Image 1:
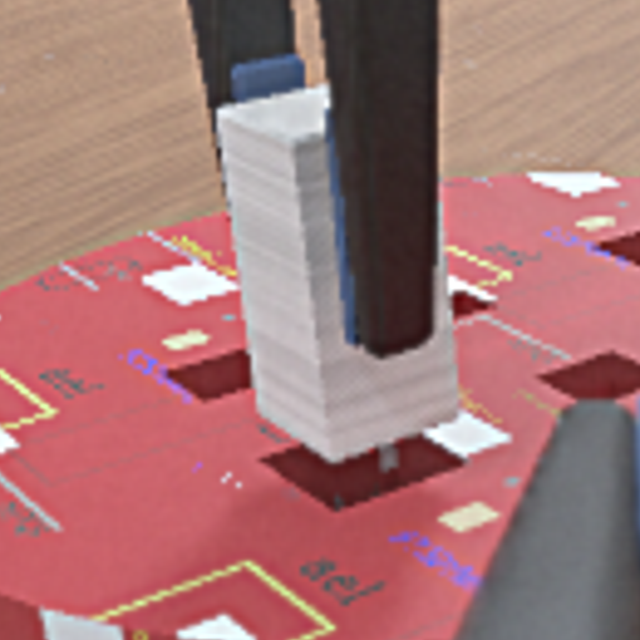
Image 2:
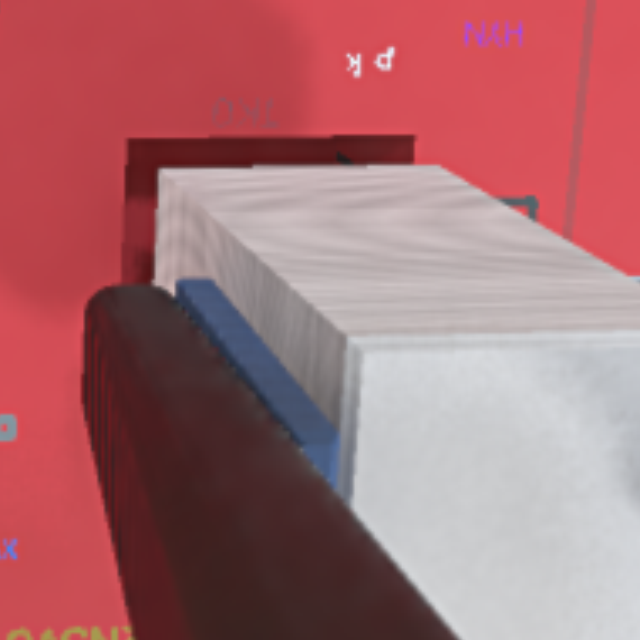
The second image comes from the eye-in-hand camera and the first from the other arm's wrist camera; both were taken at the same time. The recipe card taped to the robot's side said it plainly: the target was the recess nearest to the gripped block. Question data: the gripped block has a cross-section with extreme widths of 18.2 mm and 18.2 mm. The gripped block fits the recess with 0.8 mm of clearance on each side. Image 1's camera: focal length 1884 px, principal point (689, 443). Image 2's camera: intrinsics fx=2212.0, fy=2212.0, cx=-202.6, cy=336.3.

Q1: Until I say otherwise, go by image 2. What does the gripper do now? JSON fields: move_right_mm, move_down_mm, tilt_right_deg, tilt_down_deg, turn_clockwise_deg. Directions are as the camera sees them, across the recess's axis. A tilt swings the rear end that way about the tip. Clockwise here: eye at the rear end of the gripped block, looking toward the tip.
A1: {"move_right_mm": 0.0, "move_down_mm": 0.0, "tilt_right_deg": 0, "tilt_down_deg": 0, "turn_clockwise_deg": 0}
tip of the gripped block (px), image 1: (359, 419)
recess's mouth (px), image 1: (364, 460)
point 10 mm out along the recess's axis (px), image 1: (356, 388)
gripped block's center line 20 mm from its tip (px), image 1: (342, 268)
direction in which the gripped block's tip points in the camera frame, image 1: [0.03, 0.90, 0.43]
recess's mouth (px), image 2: (263, 278)
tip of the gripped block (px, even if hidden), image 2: (287, 300)
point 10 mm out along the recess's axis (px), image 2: (306, 318)
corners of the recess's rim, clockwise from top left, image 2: (126, 138), (415, 134), (393, 412), (114, 419)
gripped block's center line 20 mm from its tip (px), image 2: (387, 393)
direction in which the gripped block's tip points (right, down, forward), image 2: [-0.08, -0.28, 0.96]
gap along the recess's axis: 5.7 mm
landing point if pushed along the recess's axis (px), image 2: (263, 278)
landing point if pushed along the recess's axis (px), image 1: (364, 460)
